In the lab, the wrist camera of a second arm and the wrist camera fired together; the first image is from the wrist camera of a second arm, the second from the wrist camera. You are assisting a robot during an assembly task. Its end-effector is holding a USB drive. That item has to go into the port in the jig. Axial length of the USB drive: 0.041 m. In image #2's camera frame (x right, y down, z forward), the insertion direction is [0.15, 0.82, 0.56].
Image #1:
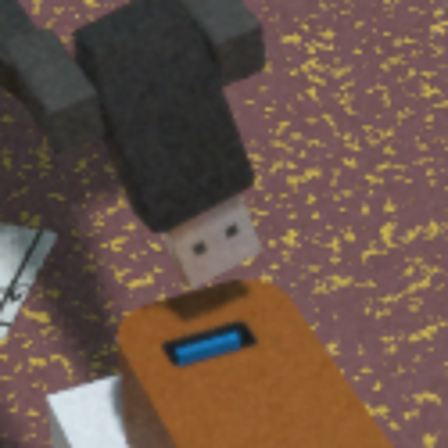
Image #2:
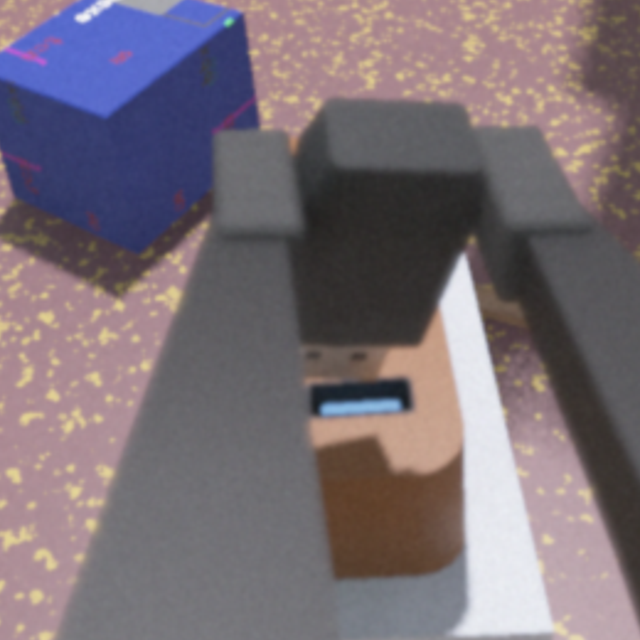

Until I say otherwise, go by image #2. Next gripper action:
Swing the USB drive's upper end 13° left and 14° away from the camera, pivoting on its leading end. Twist it 3° clockwise, as seen from its upper end. Move the USB drive 3.7 mm right and 3.6 mm away from the camera. Then slide it straight in.
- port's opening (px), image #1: (209, 343)
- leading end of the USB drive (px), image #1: (221, 265)
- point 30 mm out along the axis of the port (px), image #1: (206, 181)
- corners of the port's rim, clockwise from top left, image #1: (162, 344), (242, 321), (257, 343), (176, 367)
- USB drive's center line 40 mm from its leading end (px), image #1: (128, 27)
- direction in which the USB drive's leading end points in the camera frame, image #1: [0.33, 0.79, 0.51]
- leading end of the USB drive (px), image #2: (325, 362)
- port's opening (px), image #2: (359, 397)
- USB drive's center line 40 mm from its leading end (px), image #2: (398, 143)
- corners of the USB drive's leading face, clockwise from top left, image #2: (273, 344), (372, 346), (377, 381), (276, 379)
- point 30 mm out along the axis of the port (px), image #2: (341, 216)
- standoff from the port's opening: 10.9 mm
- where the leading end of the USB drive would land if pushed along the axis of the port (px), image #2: (332, 423)
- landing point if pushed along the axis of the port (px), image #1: (222, 321)
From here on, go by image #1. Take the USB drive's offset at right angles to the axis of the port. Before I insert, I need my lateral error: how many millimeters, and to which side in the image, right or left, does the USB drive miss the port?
2.0 mm, right
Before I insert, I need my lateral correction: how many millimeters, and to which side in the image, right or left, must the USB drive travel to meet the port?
2.0 mm, left
